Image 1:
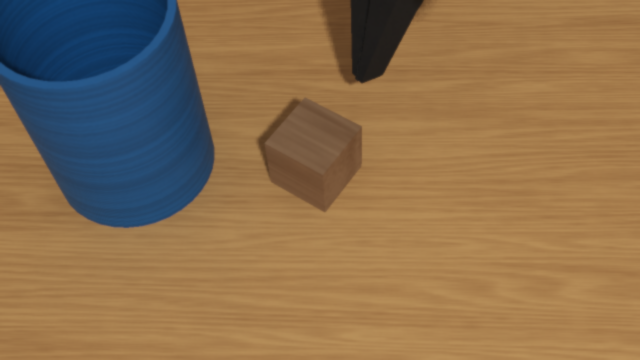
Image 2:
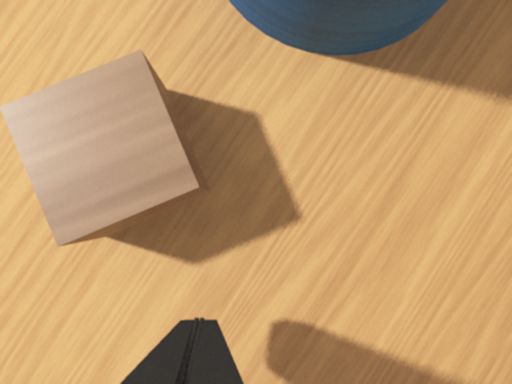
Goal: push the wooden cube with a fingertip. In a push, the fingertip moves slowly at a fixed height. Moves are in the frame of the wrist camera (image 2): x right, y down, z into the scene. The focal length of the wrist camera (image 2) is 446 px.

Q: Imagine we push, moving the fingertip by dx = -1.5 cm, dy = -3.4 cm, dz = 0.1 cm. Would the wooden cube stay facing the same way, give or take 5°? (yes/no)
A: yes

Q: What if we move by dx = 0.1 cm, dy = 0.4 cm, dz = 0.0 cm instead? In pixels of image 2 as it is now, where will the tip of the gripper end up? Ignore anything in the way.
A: [202, 362]

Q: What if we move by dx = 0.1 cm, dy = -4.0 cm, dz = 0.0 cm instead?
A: [205, 168]

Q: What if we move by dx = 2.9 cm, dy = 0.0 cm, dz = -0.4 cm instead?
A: [329, 351]
